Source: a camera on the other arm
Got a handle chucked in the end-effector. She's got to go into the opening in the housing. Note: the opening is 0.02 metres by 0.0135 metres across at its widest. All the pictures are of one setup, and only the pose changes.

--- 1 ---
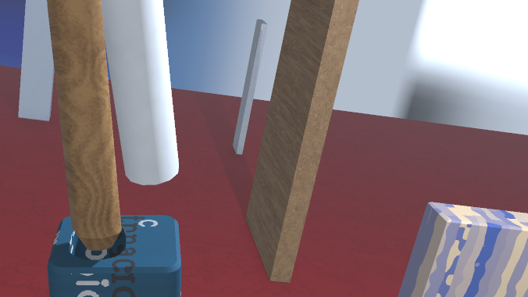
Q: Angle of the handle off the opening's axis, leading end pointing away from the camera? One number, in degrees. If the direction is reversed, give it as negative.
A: -8
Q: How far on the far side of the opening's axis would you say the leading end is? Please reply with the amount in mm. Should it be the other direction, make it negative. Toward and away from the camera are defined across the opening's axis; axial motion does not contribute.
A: -5

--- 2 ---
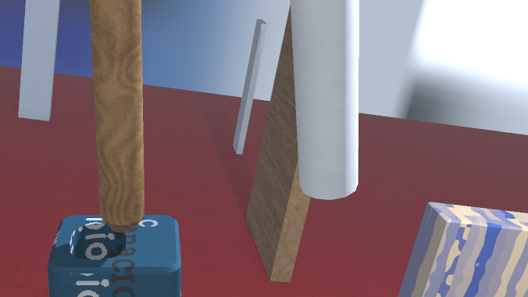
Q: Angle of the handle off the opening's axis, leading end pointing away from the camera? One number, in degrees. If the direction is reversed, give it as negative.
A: 6

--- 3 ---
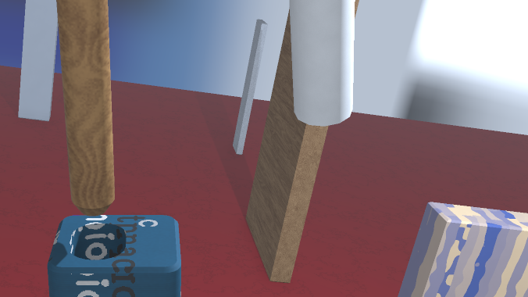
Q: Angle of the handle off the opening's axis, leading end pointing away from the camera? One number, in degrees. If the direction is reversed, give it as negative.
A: 7
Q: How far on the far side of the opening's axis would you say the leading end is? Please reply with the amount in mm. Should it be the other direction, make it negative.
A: 3

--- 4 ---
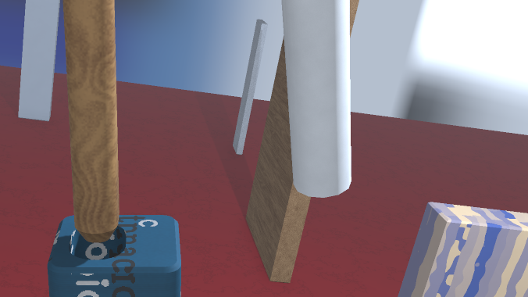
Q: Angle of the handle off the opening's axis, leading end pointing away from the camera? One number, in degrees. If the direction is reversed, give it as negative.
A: 0
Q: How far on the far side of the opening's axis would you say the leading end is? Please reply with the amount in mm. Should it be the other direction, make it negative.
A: 0

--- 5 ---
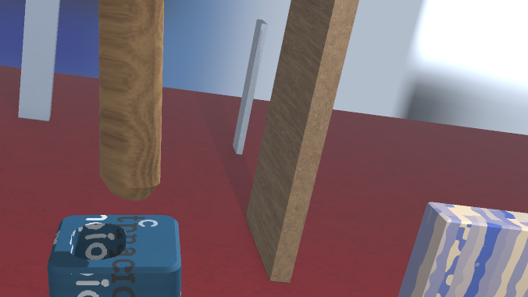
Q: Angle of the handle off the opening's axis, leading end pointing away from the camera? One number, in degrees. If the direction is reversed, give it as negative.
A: -4

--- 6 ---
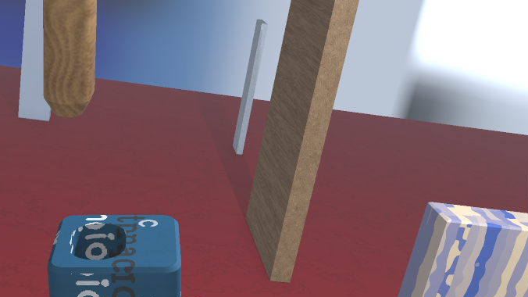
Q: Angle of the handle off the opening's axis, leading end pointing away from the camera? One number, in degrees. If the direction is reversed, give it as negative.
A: 3
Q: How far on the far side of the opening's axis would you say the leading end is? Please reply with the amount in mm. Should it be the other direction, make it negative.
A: 0

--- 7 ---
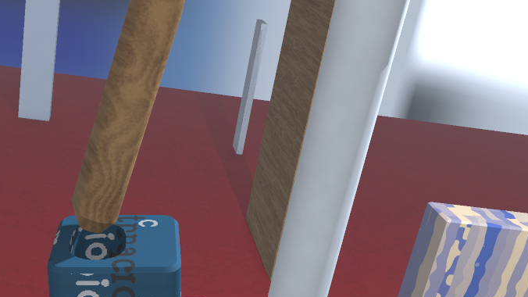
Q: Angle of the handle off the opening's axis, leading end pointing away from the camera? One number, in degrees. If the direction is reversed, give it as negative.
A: -5
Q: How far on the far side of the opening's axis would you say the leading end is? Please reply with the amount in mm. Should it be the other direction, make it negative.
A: 5

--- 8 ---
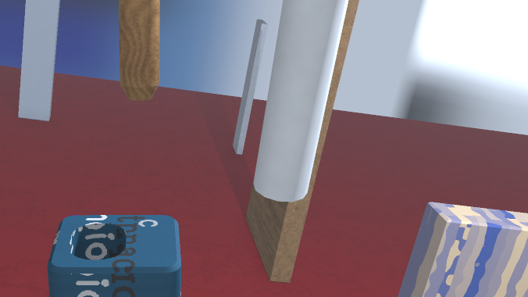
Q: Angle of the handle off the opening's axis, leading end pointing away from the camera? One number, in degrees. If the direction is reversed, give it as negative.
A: -5
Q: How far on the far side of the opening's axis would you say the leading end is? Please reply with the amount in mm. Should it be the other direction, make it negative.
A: 31
